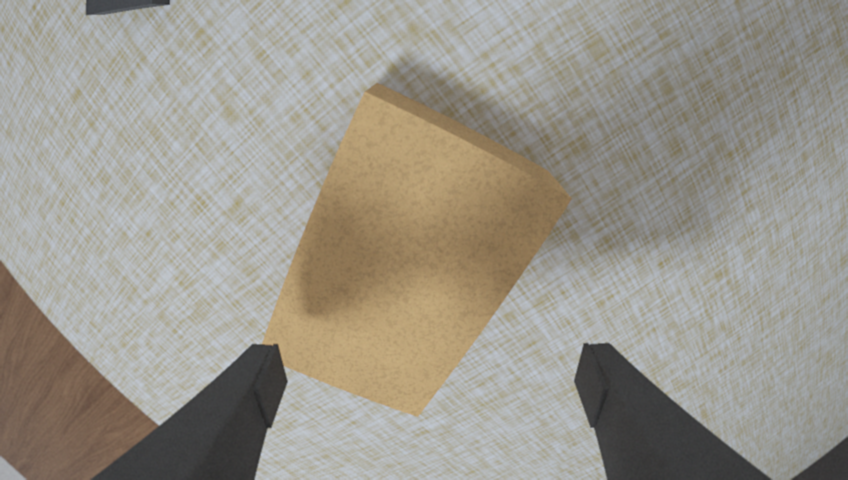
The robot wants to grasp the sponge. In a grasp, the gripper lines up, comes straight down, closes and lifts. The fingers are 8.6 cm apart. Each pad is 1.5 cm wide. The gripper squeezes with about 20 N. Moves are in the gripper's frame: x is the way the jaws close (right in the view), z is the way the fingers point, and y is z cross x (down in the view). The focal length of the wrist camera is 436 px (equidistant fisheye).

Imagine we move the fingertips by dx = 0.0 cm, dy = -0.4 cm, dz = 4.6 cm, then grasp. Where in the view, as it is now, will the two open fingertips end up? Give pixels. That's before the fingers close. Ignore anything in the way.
(314, 274) and (545, 273)

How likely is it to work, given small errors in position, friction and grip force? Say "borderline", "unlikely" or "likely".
unlikely
